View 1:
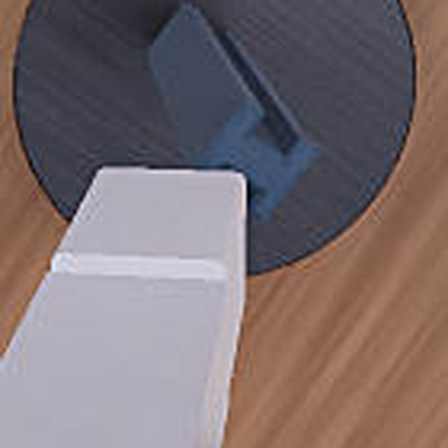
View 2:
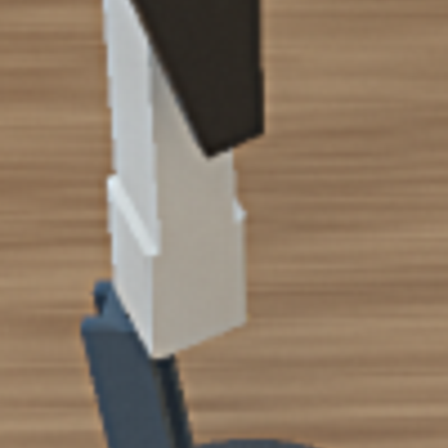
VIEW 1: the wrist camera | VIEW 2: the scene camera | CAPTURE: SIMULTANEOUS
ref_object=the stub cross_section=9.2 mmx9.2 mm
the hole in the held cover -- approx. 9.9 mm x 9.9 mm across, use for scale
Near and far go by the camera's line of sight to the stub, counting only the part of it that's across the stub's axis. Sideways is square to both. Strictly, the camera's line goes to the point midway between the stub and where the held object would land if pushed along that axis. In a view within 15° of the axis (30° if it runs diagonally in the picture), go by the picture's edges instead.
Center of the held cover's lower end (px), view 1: x=170, y=239
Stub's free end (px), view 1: x=255, y=164
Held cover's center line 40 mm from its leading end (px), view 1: x=111, y=418
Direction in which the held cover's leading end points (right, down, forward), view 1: [0.20, -0.27, 0.94]
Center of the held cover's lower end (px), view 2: x=181, y=303
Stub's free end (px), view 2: x=118, y=302
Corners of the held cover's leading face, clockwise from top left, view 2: x=112, y=284, x=207, y=246, x=250, y=322, x=153, y=362
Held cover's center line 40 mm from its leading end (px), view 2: x=172, y=131
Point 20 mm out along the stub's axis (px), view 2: x=96, y=203
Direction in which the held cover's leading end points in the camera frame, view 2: [-0.10, 0.71, 0.70]
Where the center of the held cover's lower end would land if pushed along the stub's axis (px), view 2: x=185, y=322
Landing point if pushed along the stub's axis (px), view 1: x=167, y=228

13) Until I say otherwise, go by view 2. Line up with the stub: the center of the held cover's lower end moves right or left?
Left

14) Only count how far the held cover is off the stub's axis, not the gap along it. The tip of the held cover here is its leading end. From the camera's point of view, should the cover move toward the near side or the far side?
Toward the far side.

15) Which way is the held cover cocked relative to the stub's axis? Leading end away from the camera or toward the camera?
Away

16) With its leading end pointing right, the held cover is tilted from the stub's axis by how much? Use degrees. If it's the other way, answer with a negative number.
-5.0

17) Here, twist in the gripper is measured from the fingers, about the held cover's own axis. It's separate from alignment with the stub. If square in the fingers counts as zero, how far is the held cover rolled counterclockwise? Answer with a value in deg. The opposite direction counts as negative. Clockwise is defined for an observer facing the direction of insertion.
0.3

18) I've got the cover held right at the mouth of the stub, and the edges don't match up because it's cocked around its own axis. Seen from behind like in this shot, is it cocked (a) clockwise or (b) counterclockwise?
b

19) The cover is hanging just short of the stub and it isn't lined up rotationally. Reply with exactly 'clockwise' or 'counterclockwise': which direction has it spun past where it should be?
counterclockwise
